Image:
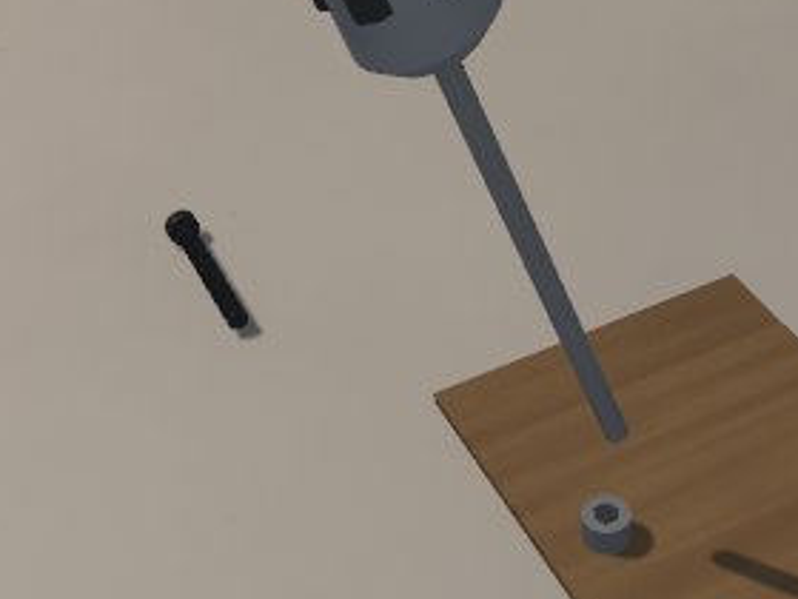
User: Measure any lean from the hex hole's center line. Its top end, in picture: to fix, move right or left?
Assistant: right
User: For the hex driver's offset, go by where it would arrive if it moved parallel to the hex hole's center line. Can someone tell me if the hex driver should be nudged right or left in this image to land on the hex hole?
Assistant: It should be nudged left.
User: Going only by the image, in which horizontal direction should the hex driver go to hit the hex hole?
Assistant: Leftward
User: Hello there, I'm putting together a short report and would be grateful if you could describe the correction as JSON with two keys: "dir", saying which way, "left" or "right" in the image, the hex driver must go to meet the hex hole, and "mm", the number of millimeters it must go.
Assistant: {"dir": "left", "mm": 1.6}
